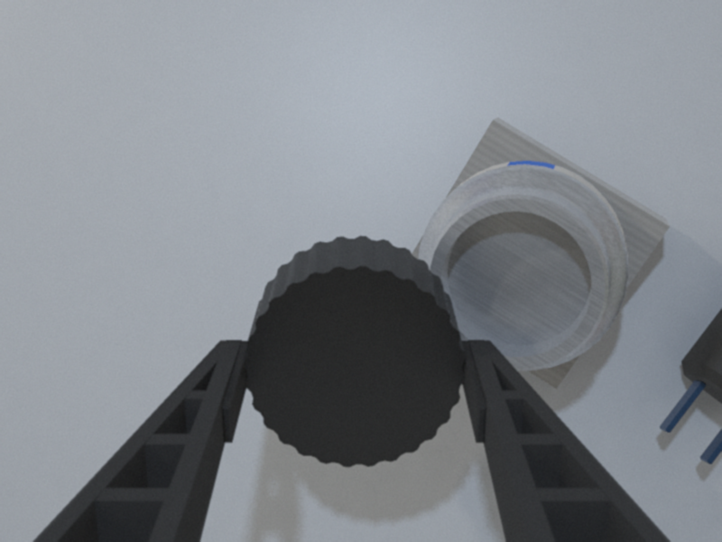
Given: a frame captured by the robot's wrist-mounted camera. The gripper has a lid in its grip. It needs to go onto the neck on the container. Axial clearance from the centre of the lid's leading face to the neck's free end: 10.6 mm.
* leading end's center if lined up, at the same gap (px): [511, 295]
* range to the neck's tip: 21.5 cm
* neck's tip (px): [514, 285]

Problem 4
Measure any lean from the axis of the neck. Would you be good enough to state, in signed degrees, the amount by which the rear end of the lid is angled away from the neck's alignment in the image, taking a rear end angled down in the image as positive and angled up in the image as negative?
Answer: +7°

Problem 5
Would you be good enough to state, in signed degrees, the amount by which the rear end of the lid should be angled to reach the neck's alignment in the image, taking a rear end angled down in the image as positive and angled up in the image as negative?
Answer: -7°

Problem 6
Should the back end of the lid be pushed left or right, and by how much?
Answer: Left, 14°
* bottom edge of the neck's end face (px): [511, 368]
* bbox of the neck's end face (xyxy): [429, 199, 604, 368]
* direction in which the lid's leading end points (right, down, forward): [0.00, -0.33, 0.94]
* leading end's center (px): [355, 331]
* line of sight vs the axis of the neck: 13°
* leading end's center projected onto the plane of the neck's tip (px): [366, 320]

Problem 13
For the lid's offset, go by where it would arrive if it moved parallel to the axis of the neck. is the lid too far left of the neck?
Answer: yes

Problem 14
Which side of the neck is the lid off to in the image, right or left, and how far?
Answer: Left, 35 mm

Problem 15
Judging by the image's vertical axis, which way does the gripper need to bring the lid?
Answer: Up

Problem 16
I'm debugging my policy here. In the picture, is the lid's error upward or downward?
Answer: Downward
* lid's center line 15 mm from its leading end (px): [354, 359]
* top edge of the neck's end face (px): [518, 198]
